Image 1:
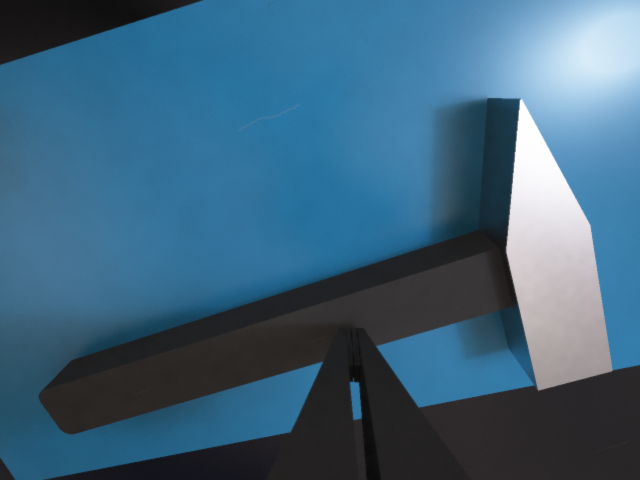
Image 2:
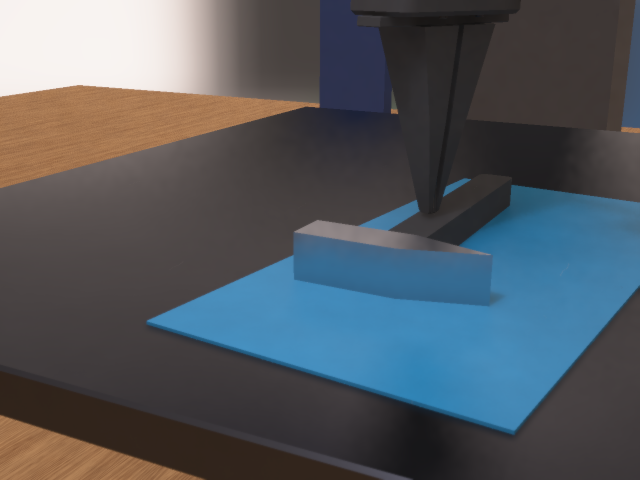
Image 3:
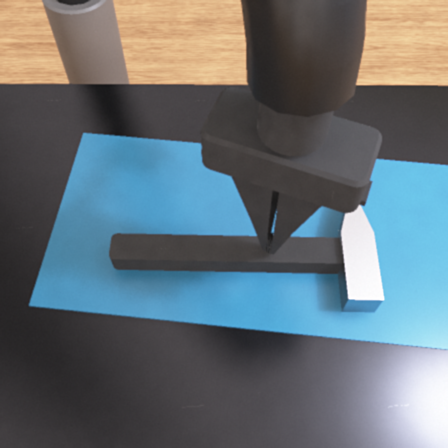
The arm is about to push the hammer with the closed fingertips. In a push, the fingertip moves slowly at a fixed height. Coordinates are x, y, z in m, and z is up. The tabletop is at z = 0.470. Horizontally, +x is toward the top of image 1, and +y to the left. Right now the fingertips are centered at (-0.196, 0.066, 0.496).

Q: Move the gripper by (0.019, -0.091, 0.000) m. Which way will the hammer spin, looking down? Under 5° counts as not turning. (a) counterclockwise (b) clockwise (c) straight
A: a
